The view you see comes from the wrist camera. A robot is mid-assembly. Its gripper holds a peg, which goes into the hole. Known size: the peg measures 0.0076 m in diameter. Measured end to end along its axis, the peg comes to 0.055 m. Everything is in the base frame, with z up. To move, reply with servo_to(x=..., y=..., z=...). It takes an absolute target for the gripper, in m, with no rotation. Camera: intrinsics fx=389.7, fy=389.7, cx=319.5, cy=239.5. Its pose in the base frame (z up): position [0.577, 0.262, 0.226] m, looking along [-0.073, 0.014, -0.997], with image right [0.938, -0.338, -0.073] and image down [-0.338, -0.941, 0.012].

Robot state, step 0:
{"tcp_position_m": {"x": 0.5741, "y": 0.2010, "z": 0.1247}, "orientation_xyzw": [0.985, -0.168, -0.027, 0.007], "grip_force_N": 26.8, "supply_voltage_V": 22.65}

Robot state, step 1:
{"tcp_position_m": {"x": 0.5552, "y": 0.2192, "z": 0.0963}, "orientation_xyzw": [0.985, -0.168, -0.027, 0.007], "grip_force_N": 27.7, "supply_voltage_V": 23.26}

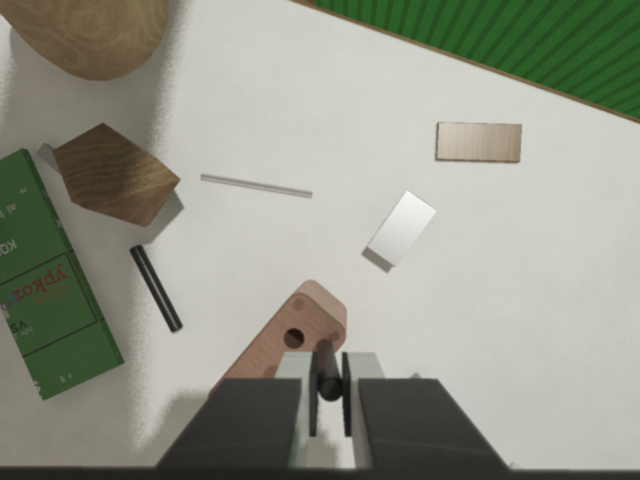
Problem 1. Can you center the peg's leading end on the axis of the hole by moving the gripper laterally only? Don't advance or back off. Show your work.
Now at {"x": 0.5552, "y": 0.2192, "z": 0.0963}
Move by {"x": -0.0118, "y": 0.0075, "z": 0.0000}
x: 0.5552 - 0.0118 = 0.5434
y: 0.2192 + 0.0075 = 0.2267
z: 0.0963 + 0.0000 = 0.0963
Final answer: servo_to(x=0.5434, y=0.2267, z=0.0963)

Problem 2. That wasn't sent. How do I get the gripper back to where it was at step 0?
servo_to(x=0.5741, y=0.2010, z=0.1247)
